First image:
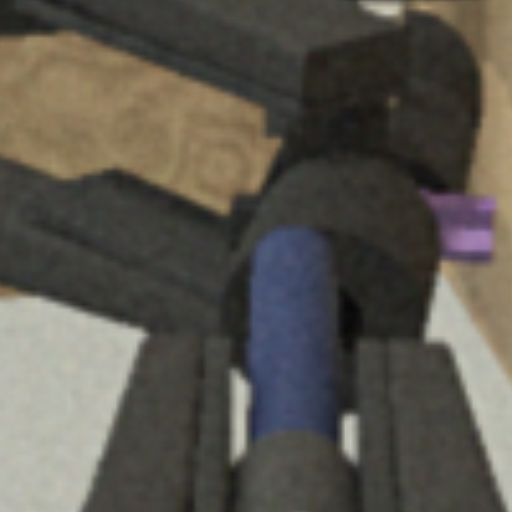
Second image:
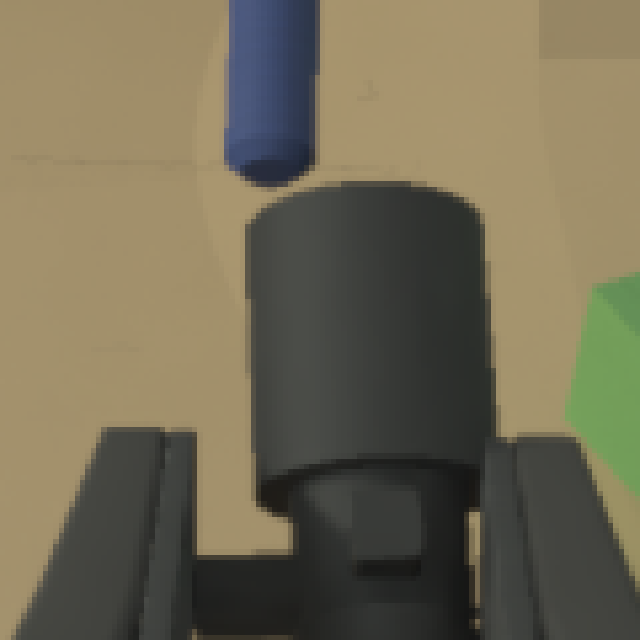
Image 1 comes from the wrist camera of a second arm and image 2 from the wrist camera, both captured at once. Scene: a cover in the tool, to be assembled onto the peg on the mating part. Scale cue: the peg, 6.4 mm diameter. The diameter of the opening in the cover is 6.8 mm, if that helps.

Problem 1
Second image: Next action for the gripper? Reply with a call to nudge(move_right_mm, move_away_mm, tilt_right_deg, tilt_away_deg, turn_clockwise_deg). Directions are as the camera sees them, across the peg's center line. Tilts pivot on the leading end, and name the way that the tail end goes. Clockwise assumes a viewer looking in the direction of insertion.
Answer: nudge(-6.5, -2.1, -3, -7, 0)
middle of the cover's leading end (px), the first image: (320, 322)
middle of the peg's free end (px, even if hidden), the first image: (294, 259)
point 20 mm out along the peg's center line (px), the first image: (294, 169)
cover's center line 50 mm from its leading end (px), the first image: (379, 144)
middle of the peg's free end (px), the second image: (270, 173)
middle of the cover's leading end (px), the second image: (363, 226)
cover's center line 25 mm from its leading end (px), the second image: (382, 582)
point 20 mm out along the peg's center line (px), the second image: (263, 438)
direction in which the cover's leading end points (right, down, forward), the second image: [-0.01, -0.91, 0.42]
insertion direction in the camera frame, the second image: [0.05, -0.85, 0.53]
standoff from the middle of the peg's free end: 3 mm
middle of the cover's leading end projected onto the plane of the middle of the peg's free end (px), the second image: (364, 190)
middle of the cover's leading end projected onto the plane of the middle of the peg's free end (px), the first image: (321, 337)
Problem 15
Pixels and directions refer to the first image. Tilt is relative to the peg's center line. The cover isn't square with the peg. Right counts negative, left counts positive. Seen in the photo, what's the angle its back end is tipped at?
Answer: -7°
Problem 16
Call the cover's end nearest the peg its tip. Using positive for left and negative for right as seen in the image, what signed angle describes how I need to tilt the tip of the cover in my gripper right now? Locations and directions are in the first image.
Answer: -7°
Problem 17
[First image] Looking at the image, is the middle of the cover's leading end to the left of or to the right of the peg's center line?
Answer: right
